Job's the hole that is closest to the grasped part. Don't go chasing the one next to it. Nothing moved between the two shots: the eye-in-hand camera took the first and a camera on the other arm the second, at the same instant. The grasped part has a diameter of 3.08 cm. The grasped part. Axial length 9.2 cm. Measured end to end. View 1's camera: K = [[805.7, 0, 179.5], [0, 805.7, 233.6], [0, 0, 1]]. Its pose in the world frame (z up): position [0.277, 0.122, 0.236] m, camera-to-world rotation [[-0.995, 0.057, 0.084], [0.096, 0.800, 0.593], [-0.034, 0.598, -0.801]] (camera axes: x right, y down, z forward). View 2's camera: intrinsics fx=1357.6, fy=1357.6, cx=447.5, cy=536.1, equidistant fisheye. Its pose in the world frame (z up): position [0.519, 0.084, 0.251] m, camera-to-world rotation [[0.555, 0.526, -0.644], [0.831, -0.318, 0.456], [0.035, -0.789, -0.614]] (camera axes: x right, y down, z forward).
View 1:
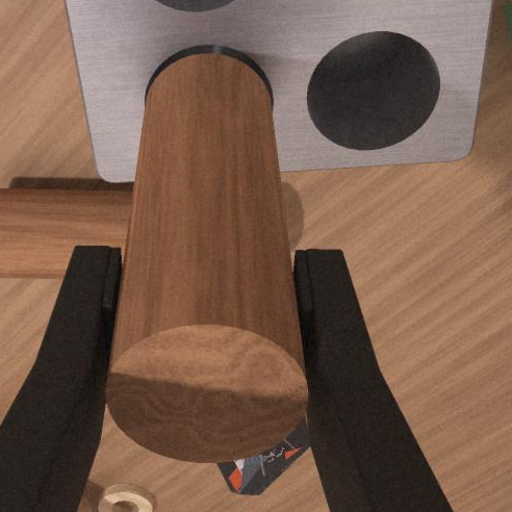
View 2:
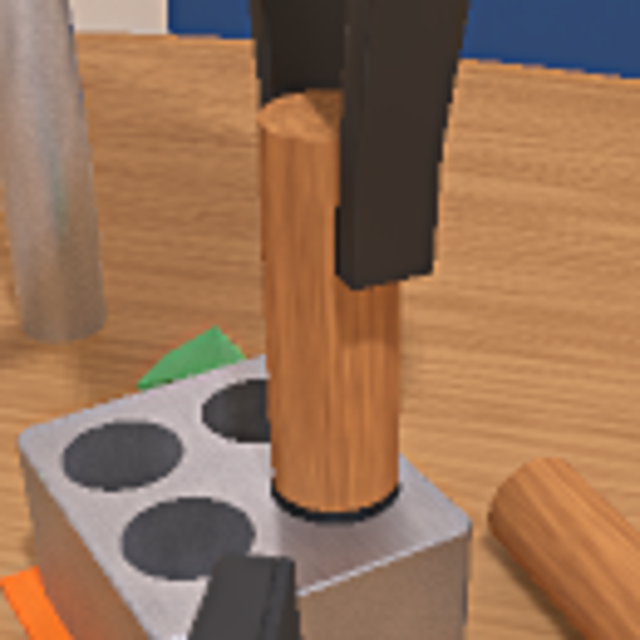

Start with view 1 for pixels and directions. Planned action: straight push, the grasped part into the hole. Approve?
Yes. It's lined up and straight, so slide it straight in.
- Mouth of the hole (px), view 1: (208, 105)
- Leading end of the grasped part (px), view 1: (208, 112)
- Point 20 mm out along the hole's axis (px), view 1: (208, 146)
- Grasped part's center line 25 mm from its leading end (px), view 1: (207, 167)
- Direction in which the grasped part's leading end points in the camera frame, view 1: [0.03, -0.60, 0.80]
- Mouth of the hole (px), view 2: (335, 485)
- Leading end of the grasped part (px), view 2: (335, 473)
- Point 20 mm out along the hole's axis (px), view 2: (334, 416)
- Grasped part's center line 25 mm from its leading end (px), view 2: (334, 385)
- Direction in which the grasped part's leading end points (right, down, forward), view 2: [-0.03, 0.79, 0.61]
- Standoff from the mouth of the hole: 3.5 mm
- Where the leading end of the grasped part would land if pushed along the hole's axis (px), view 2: (335, 485)
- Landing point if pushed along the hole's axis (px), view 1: (208, 105)
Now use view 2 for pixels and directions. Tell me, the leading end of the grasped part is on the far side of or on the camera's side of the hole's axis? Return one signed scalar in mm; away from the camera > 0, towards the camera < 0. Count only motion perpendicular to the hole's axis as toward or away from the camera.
-0.1
